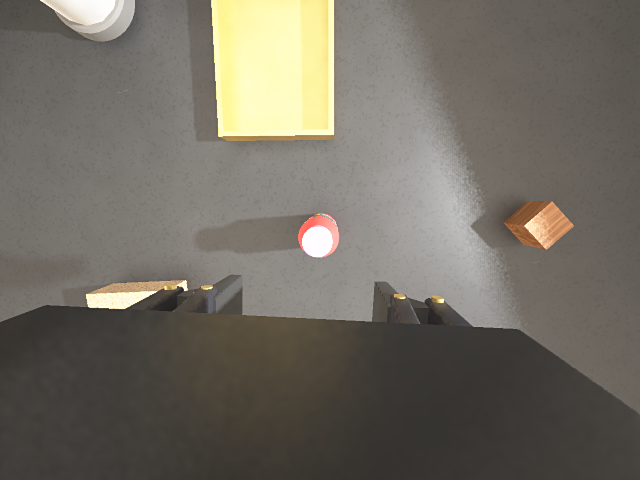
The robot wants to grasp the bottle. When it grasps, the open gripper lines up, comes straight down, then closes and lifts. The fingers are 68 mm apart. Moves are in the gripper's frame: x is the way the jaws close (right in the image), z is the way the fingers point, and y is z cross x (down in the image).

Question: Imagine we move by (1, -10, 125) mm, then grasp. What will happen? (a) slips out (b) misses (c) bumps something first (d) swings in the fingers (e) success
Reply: e

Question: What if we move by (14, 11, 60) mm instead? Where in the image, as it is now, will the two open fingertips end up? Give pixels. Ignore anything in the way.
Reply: (285, 282) and (378, 287)

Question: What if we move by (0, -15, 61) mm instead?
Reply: (268, 246) and (362, 250)
